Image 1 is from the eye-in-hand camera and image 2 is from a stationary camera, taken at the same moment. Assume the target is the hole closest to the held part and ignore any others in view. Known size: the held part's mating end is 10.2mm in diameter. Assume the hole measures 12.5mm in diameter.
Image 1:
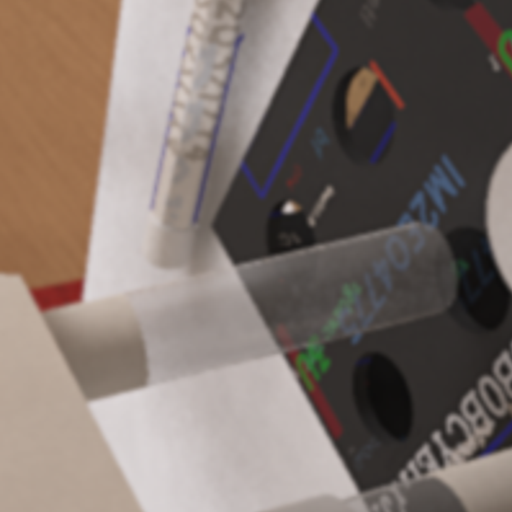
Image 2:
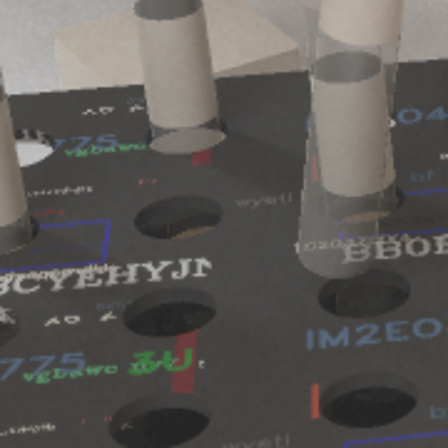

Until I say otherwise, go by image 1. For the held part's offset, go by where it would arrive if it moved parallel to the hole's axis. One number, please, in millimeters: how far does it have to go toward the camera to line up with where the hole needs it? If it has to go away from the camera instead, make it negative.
-2 mm
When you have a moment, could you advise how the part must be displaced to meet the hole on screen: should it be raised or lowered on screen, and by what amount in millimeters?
Lowered, 2 mm
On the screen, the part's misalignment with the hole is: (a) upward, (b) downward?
(a) upward
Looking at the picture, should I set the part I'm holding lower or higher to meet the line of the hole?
lower
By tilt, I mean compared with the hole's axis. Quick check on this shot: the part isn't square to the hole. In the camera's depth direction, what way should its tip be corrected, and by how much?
Away from the camera, 11°
